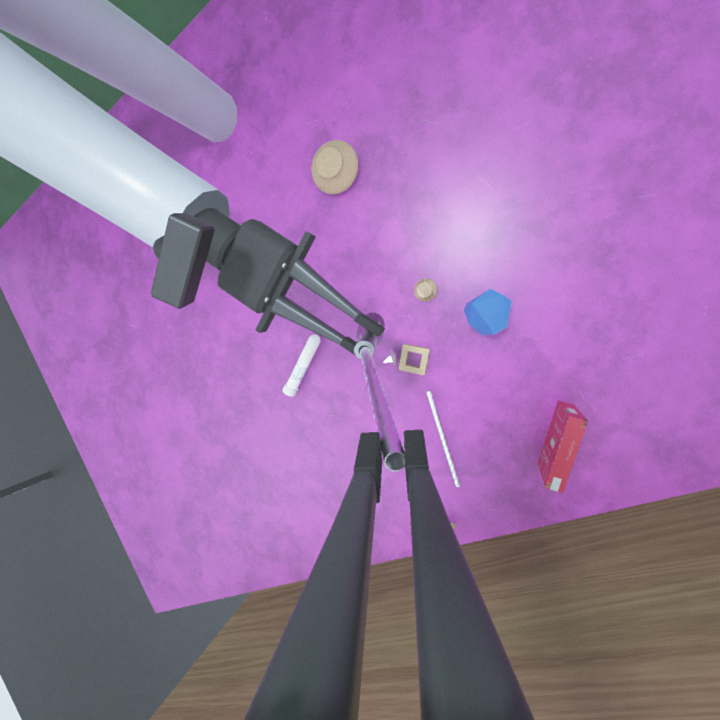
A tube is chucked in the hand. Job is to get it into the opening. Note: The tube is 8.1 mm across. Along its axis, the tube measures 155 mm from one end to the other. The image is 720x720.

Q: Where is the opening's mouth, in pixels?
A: x=364, y=350
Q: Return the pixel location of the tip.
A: x=365, y=352
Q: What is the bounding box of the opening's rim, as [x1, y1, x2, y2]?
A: [358, 345, 369, 356]
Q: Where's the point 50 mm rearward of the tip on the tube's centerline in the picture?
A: x=370, y=371
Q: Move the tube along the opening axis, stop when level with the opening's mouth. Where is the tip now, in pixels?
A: x=365, y=350
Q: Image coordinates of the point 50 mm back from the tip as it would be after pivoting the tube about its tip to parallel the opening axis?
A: x=358, y=372
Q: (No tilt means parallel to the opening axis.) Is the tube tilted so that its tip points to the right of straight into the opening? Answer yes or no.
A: no
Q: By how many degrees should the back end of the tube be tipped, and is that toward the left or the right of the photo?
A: 8.1°, toward the left.
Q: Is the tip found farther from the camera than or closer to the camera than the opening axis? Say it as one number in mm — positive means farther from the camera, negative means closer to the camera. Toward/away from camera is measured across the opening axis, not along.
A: -1
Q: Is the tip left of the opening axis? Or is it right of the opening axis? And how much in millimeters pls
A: Right, 1 mm
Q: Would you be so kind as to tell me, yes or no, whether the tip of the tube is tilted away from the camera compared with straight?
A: Yes
